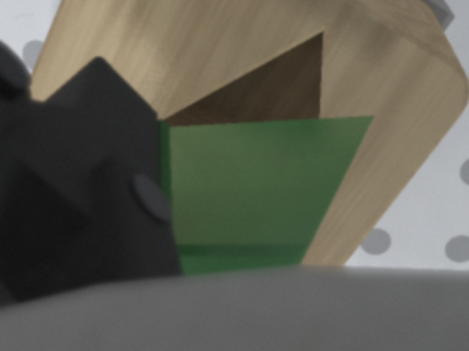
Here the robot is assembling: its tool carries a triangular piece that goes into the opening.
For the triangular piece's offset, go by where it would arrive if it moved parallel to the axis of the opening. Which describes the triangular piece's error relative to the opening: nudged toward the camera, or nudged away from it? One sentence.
It's nudged away from the camera.

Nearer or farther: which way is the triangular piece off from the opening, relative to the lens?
Farther

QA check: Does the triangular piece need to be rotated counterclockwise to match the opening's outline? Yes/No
Yes

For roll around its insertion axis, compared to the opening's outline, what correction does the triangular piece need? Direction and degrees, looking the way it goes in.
Counterclockwise 22.5°

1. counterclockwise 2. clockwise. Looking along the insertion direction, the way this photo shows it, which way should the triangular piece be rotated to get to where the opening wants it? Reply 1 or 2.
1

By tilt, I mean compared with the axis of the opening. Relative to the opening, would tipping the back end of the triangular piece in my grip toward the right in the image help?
Yes

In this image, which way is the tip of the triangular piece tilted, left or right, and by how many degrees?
Right, 9.8 degrees

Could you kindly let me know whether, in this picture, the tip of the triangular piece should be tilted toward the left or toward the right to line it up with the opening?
The tip should be tilted toward the left.

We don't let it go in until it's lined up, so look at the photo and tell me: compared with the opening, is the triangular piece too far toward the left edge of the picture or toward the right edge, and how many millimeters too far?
Toward the right edge, 4.7 mm

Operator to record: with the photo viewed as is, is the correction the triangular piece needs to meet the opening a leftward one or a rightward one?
Leftward

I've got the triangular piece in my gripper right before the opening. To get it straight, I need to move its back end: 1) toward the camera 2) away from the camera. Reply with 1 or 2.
2

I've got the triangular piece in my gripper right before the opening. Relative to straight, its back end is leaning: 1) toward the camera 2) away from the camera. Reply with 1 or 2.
1

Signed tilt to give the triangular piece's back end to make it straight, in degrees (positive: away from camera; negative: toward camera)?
+4.1°
